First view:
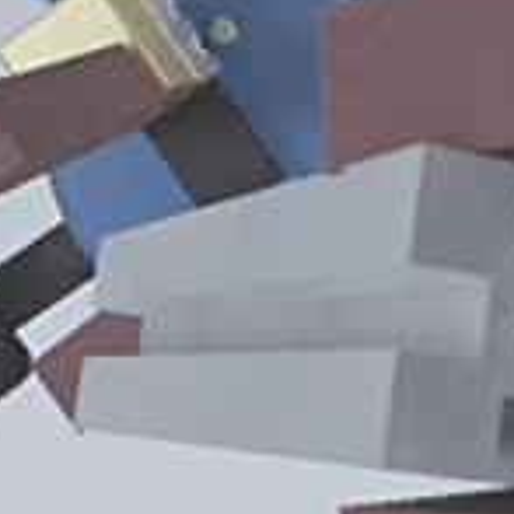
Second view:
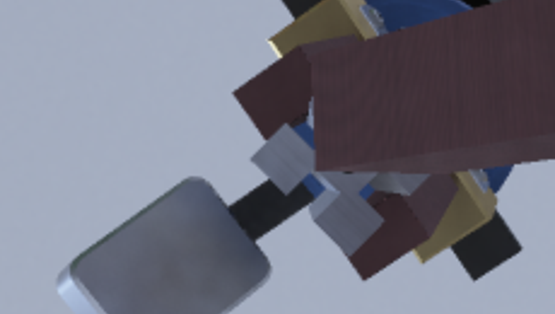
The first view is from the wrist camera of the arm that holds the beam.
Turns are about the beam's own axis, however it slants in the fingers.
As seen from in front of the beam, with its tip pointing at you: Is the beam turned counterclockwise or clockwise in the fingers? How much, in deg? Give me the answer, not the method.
counterclockwise, 10.7 degrees
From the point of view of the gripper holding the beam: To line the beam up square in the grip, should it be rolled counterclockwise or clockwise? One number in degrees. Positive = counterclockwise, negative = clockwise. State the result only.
10.7
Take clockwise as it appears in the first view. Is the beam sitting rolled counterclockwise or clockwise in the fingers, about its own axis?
clockwise
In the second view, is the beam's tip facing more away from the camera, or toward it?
toward
